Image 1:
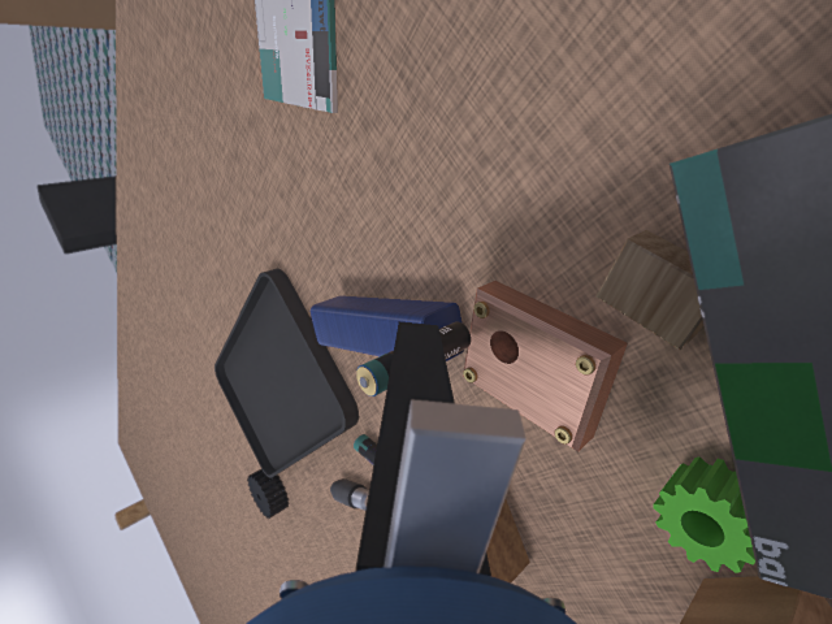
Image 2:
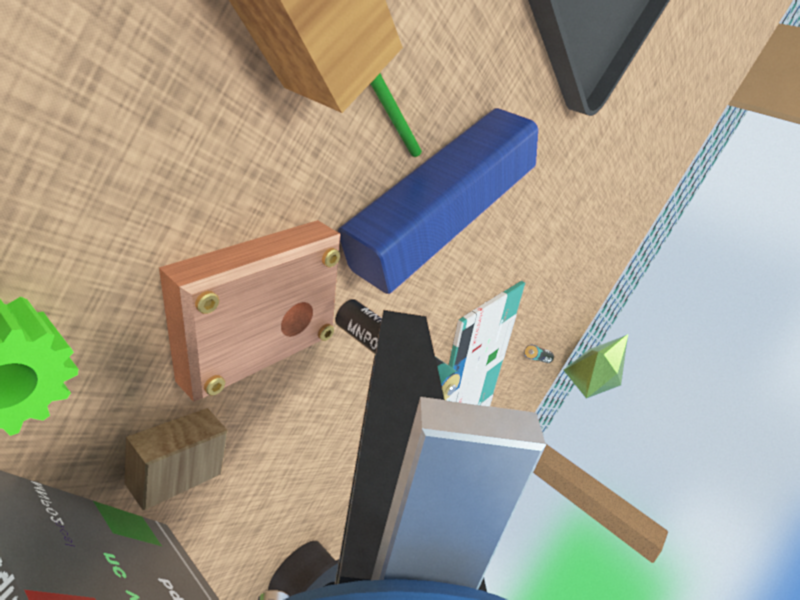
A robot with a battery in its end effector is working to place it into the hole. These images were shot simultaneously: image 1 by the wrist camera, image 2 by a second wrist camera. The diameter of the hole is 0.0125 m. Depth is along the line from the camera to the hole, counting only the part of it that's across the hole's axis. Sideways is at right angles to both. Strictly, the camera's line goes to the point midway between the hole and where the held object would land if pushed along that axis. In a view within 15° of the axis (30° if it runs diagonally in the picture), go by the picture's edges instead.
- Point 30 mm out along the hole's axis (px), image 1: (446, 380)
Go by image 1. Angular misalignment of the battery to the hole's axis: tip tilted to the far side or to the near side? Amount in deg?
Far side, 0.4°
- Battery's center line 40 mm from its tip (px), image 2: (438, 380)
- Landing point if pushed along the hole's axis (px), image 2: (333, 303)
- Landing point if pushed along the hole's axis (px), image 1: (472, 329)
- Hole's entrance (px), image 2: (297, 319)
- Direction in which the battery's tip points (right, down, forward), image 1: [0.72, -0.29, 0.63]
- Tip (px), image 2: (346, 312)
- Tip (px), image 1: (460, 335)
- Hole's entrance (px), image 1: (504, 347)
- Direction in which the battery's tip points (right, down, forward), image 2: [-0.71, -0.48, 0.51]
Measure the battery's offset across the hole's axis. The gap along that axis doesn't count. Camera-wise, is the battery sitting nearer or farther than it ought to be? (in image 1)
farther
